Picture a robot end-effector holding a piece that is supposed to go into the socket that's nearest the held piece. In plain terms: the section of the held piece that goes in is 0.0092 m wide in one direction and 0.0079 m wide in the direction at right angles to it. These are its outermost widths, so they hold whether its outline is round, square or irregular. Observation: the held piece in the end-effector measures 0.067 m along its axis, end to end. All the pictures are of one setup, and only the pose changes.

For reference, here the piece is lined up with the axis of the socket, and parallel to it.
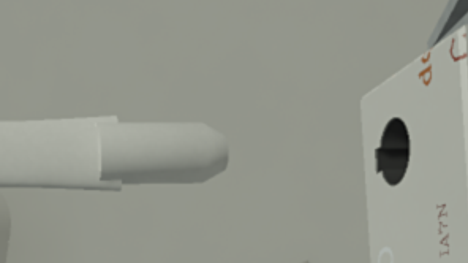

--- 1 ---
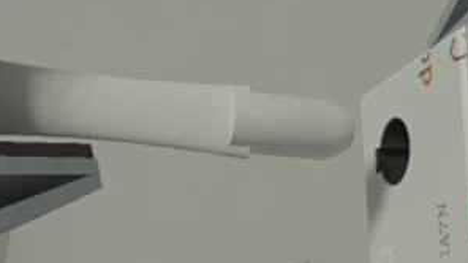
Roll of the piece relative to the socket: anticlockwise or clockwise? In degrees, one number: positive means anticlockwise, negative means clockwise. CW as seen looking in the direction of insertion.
3
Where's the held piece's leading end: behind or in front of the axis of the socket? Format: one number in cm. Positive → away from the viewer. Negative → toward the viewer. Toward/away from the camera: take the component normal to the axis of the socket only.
-0.21
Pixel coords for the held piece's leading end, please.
(347, 132)

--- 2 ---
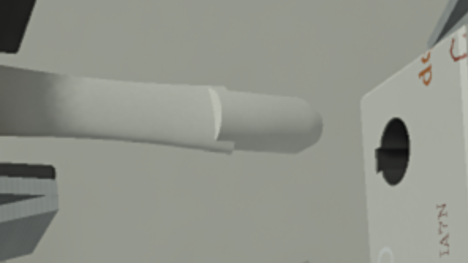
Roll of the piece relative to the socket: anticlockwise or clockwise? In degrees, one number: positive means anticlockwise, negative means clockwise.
10
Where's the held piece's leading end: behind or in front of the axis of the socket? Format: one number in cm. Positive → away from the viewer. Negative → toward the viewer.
0.79
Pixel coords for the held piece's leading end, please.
(313, 128)
